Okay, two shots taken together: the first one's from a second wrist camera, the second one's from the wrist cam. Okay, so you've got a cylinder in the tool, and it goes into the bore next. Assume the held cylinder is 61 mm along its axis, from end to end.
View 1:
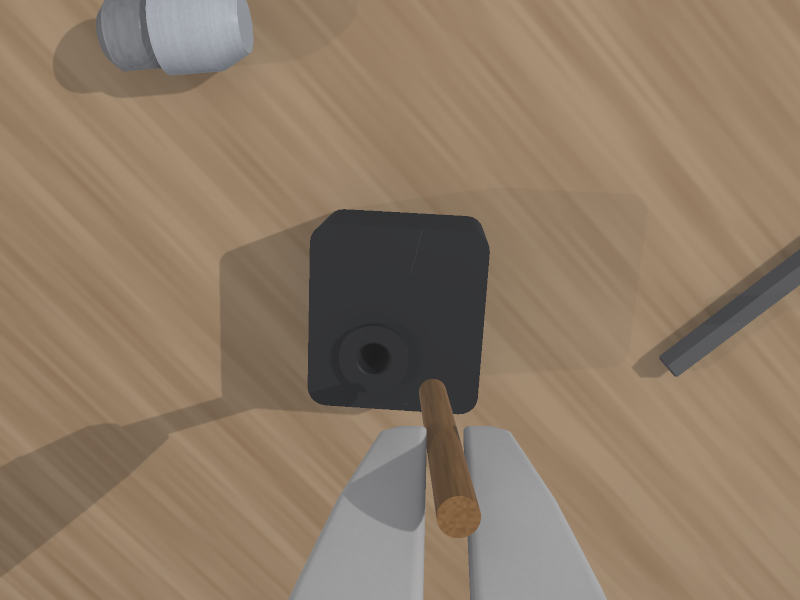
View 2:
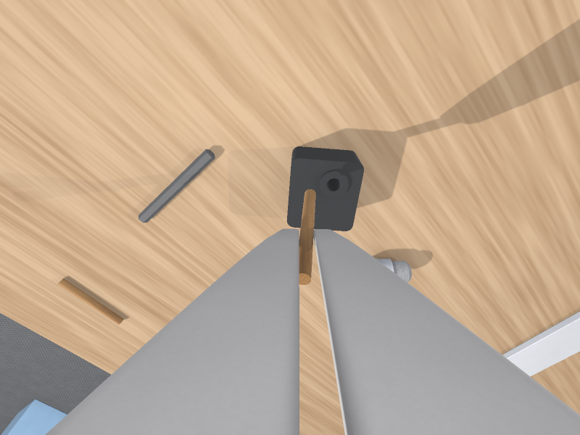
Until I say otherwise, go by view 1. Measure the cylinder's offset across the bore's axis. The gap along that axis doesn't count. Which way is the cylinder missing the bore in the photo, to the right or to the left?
It's missing it to the right.
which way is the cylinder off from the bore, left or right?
right
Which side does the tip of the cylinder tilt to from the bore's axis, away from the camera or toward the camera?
away
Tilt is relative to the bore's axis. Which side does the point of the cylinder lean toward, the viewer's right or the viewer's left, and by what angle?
The viewer's left, 3°
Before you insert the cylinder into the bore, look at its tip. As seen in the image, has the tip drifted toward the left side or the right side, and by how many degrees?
The left side, 3 degrees
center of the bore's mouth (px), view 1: (373, 359)
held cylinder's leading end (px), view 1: (432, 392)
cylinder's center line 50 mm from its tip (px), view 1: (451, 483)
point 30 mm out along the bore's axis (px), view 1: (360, 409)
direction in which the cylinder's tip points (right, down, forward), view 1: [-0.01, -0.15, 0.99]
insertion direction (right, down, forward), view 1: [0.05, -0.26, 0.96]
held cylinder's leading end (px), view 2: (310, 193)
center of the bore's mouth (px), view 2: (333, 185)
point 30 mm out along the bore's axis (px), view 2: (340, 208)
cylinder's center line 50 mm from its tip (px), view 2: (304, 257)
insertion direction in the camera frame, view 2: [0.03, -0.48, 0.88]
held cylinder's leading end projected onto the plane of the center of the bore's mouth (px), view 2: (309, 182)
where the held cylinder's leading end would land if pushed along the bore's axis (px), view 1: (433, 365)
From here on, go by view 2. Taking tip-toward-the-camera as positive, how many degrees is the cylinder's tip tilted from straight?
5 degrees
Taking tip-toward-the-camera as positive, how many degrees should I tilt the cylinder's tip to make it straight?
-5 degrees
